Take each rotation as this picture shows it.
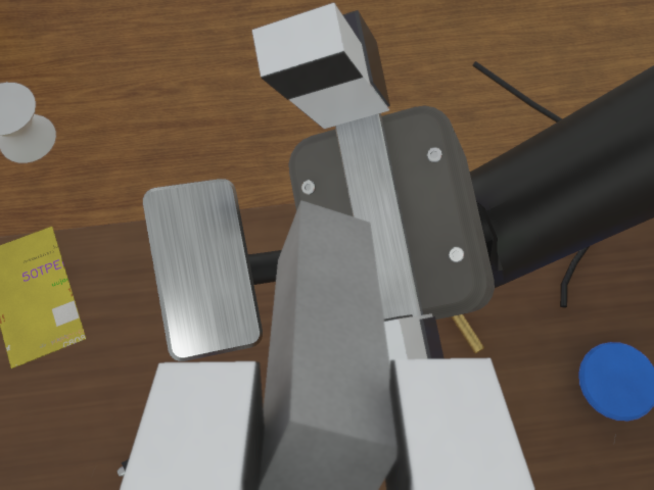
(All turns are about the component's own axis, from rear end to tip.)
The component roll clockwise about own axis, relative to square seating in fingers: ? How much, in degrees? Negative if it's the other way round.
20
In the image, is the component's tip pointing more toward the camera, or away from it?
Away
